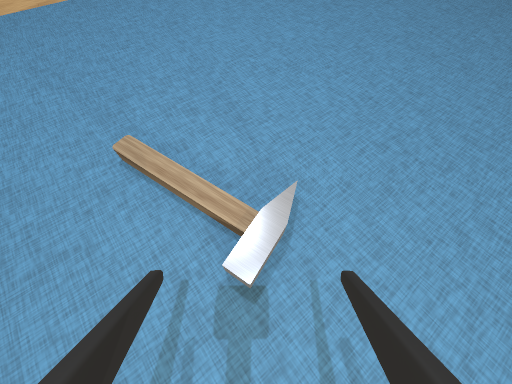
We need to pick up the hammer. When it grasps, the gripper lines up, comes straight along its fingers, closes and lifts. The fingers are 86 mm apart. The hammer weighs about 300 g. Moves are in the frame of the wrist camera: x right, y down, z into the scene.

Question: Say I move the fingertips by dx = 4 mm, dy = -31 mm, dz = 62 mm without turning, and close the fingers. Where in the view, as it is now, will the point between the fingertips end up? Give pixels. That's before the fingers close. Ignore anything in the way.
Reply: (258, 204)

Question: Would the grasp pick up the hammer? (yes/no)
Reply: no

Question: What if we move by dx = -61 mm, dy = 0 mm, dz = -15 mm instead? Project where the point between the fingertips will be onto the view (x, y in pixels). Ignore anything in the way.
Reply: (104, 289)

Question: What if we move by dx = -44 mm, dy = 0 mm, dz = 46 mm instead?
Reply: (190, 249)
